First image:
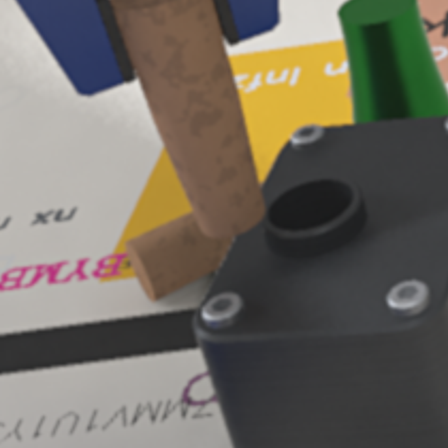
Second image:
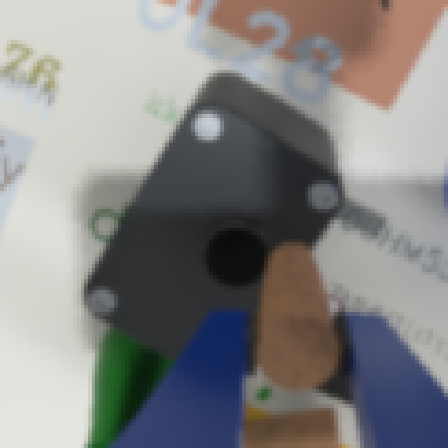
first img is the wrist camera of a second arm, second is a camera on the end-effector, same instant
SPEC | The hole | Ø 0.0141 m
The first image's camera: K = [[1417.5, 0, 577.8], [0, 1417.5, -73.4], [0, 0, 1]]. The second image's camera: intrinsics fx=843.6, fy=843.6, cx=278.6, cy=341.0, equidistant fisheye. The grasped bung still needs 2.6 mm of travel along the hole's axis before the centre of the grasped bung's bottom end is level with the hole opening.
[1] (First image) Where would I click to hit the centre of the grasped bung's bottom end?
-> (233, 217)
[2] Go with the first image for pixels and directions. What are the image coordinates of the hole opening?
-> (310, 204)
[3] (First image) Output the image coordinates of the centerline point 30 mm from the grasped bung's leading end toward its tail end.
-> (179, 54)
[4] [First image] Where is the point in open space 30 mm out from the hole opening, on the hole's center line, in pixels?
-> (265, 41)
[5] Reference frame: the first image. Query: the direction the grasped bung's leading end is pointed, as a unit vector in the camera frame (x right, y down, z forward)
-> [0.17, 0.90, 0.41]
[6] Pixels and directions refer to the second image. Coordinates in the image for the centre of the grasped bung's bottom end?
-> (292, 265)
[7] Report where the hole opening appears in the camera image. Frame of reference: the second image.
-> (236, 258)
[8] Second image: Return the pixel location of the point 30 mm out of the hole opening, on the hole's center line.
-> (226, 316)
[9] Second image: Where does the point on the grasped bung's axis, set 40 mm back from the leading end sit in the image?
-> (297, 350)
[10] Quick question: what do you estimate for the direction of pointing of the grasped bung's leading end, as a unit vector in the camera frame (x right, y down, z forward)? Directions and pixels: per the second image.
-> [-0.01, -0.44, 0.90]
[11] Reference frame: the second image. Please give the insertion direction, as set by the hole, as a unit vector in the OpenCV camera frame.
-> [0.01, -0.45, 0.90]
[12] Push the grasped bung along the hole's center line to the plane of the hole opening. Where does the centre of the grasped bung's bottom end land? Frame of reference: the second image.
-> (292, 261)
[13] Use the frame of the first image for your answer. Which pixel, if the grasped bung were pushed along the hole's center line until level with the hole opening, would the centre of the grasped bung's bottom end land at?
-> (237, 231)
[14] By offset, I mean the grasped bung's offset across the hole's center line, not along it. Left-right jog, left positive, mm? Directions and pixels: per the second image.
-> 12.1 mm
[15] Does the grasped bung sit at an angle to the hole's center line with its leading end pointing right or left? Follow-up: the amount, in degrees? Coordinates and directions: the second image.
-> left, 1°
